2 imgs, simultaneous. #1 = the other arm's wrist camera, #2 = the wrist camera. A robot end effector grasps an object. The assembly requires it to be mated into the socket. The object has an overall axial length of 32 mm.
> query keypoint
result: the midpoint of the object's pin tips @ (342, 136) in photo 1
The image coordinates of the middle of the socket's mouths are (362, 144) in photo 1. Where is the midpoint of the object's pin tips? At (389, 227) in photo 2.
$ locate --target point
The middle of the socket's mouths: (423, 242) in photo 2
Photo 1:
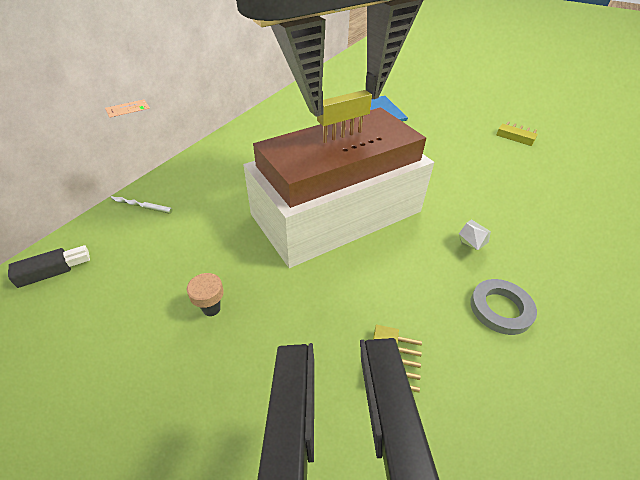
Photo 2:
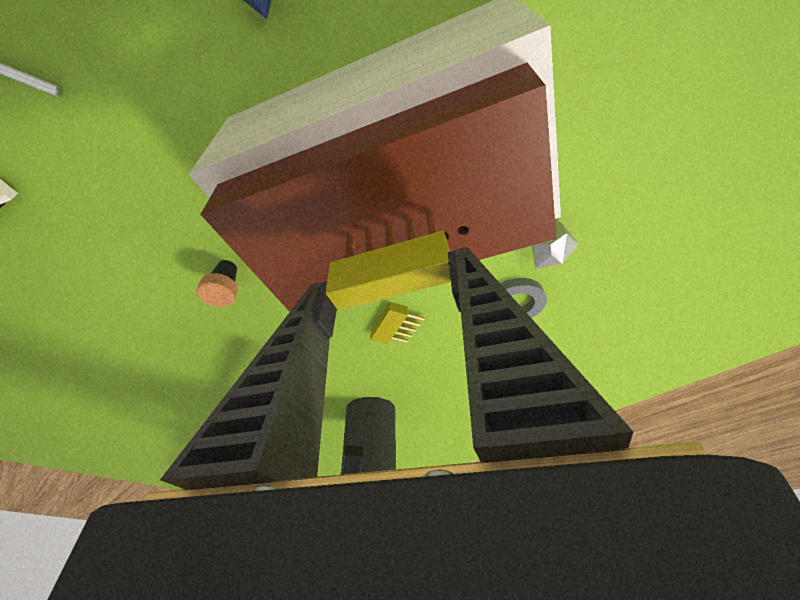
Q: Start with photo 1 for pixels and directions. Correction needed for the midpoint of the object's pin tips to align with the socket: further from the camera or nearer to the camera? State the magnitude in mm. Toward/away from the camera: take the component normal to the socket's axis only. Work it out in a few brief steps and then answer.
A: Photo 1: leading end at (342, 136), socket at (362, 144)
Photo 2: leading end at (389, 227), socket at (423, 242)
Let g be the gap along the axis, d the offset away from photo 1's camera, and s the offset to the right in photo 1
s ≈ -15.7 mm
In photo 1 it looks 4.2 mm out along the axis: 0.86 g + 0.51 d + 0.02 s = 4.2
In photo 2 it looks -7.0 mm out along the axis: 0.63 g - 0.71 d + 0.31 s = -7.0
Solving: g = 2.3 mm, d = 5.0 mm
Final answer: nearer, 5.0 mm
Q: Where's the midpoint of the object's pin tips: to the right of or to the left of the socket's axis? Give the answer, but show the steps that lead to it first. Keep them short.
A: Leading end at (342, 136), socket at (362, 144)
Gap along the axis ≈ 2.2 mm
Pushed straight in, it lands at (342, 139)
Its miss has a component of 20.3 px to the left
Scale that way ≈ 1.29 px/mm
Offset = 20.3 / 1.29 = 15.7 mm
Final answer: left
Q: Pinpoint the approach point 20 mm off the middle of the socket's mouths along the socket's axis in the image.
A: (365, 120)
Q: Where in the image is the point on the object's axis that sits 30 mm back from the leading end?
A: (345, 99)
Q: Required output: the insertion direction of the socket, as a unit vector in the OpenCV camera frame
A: [-0.02, 0.70, 0.71]
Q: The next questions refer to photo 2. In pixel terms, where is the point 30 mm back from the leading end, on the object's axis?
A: (389, 284)
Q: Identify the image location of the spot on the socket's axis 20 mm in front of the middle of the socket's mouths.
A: (427, 278)
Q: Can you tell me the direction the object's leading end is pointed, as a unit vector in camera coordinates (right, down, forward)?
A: [-0.02, -0.74, 0.67]
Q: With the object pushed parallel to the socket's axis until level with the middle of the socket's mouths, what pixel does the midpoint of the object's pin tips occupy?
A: (389, 224)
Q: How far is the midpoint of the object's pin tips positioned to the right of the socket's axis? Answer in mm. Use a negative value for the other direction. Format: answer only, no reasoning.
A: -13.0
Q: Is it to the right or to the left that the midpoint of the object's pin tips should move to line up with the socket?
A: right
